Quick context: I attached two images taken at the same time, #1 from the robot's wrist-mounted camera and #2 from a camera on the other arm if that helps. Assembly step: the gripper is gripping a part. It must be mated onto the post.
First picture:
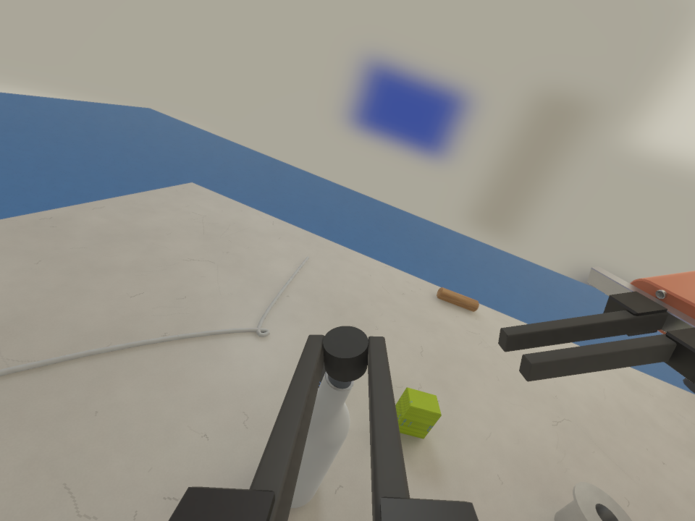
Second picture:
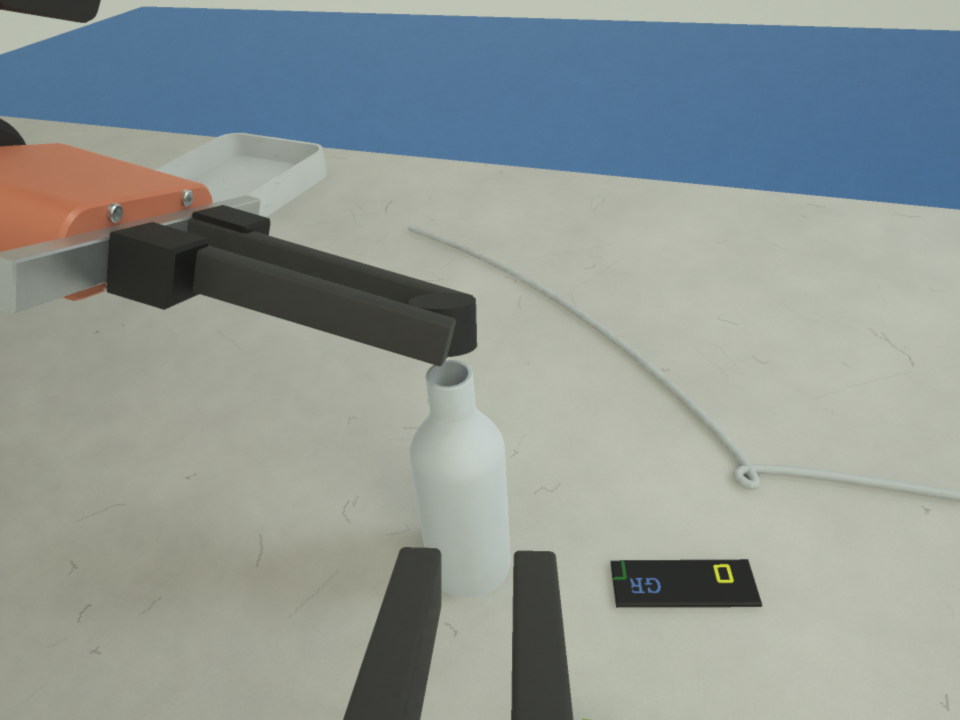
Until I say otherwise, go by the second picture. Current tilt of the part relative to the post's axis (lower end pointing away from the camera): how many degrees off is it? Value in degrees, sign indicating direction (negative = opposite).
-19

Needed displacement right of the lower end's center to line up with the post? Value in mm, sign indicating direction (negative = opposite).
1

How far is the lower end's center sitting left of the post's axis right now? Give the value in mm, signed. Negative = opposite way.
1

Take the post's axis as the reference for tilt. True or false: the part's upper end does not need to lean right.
true
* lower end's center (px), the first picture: [345, 364]
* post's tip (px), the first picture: [339, 377]
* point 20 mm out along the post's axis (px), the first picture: [354, 345]
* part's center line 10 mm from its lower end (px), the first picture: [345, 347]
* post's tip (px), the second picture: [448, 374]
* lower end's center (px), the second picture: [444, 347]
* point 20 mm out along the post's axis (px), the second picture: [442, 315]
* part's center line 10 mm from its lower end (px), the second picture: [442, 312]
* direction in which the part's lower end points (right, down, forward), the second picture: [0.02, 0.95, 0.32]
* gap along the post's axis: 9 mm
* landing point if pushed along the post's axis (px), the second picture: [447, 373]
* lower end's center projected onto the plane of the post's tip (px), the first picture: [339, 378]

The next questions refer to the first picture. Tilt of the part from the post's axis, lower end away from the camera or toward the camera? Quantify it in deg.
away, 7°

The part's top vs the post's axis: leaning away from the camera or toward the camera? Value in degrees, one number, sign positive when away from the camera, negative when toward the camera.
-7
